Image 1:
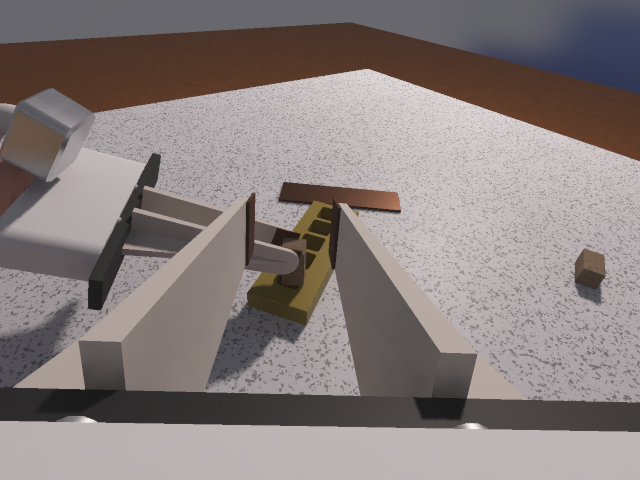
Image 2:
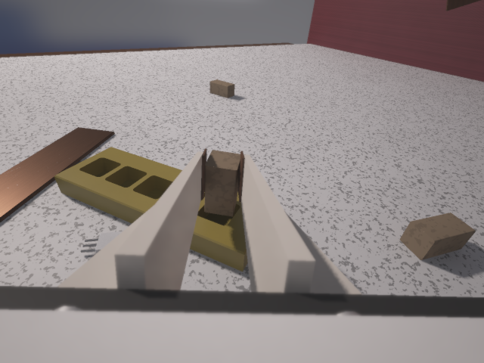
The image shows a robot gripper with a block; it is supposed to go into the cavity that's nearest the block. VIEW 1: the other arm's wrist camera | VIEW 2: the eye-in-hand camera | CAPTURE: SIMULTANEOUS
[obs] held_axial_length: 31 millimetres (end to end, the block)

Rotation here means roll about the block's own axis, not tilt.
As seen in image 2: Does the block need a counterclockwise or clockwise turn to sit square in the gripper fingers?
counterclockwise

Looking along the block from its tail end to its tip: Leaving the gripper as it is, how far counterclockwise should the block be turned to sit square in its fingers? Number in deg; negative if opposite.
10

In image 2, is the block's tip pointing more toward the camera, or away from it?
away
